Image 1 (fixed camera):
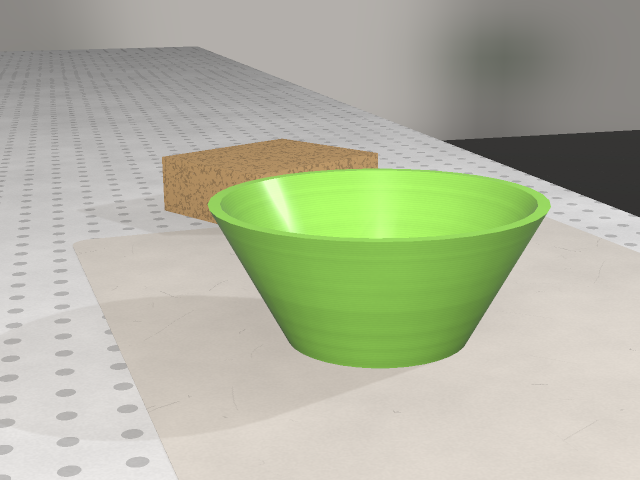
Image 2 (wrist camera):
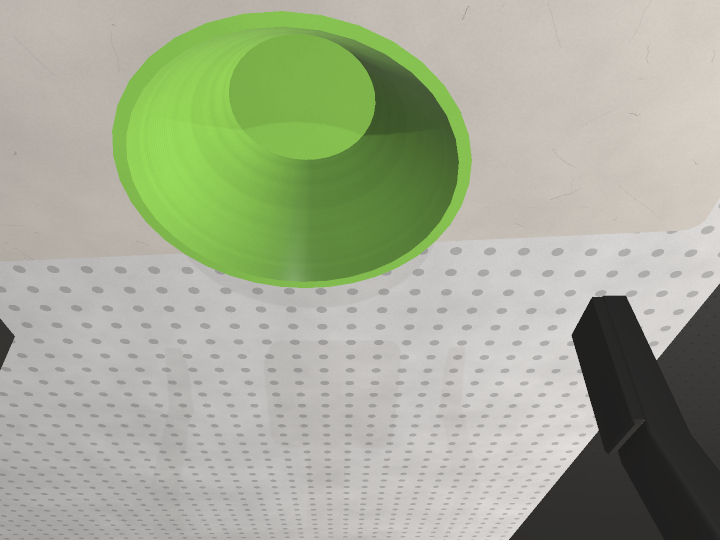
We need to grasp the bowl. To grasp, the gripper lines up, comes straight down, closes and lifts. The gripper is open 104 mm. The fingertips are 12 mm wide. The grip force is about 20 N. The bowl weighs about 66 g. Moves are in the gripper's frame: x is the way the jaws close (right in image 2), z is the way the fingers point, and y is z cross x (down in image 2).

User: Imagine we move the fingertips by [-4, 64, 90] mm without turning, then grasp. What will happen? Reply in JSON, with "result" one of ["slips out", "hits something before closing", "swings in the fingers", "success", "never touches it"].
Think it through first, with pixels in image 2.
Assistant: Open fingertips: [166, 212] and [453, 213]
Their height above the table: 14 mm
Way in: clear.
The fingers overlap it by 27 mm from their tips.
They meet a corner or a slope.
That's too steep for friction to hold.
Answer: {"result": "slips out"}

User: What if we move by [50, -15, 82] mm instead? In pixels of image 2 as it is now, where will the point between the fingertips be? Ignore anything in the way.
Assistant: [507, 11]

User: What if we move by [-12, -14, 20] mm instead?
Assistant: [227, 183]
